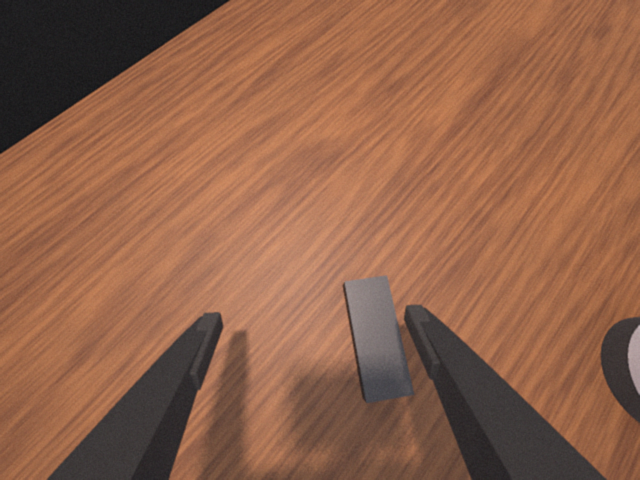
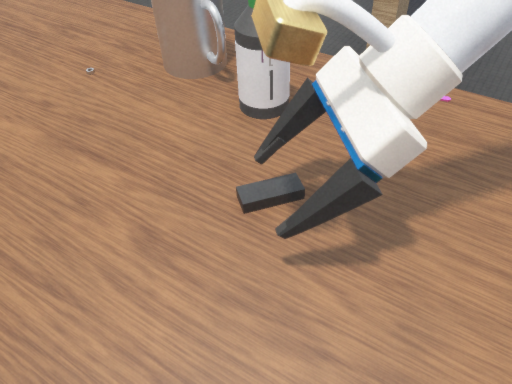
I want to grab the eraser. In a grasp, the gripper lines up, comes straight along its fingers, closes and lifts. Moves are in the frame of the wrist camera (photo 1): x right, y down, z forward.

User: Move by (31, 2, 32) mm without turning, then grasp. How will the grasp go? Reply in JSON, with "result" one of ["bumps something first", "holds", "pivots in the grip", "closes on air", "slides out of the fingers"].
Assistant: {"result": "holds"}

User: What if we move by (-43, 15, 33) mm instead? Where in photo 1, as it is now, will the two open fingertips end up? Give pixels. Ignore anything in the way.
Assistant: (164, 330) and (309, 324)

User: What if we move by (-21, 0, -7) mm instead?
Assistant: (164, 324) and (358, 317)

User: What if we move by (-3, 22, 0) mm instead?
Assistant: (216, 369) and (398, 361)

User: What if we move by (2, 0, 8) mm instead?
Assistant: (232, 314) and (403, 308)

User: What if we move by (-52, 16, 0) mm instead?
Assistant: (104, 357) and (288, 349)
